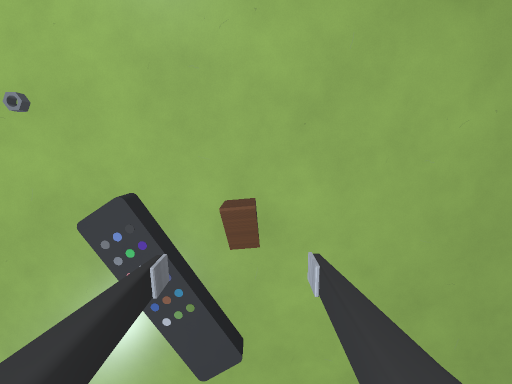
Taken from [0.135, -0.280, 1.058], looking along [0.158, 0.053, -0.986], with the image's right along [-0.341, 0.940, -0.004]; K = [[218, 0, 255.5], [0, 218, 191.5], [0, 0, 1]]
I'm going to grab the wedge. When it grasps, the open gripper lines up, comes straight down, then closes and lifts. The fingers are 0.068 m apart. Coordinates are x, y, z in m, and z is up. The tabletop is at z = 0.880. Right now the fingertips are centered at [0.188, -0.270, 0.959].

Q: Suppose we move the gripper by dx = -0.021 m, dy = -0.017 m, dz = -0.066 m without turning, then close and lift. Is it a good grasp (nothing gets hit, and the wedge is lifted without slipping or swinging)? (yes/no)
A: no

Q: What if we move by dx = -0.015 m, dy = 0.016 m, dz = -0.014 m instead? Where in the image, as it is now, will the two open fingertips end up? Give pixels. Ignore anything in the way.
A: [215, 238] and [340, 237]

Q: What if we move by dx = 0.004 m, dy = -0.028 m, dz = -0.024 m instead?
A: [137, 237] and [252, 235]

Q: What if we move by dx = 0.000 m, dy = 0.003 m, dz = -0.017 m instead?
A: [185, 253] and [305, 251]

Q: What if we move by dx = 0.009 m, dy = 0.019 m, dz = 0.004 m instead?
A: [198, 300] and [340, 298]

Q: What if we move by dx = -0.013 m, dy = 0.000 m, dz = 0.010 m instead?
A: [167, 252] and [324, 250]

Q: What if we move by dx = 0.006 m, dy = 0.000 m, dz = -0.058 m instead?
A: [196, 235] and [287, 234]

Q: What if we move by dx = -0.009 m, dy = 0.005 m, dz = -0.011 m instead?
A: [191, 244] and [318, 243]
